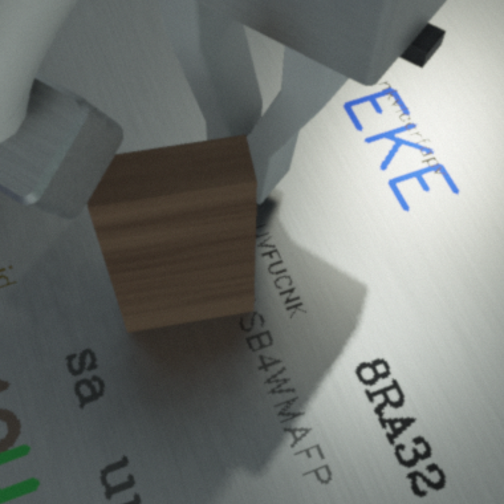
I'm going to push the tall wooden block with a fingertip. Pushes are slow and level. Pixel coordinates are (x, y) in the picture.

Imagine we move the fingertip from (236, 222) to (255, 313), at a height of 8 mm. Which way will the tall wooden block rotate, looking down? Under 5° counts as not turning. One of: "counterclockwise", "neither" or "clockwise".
clockwise
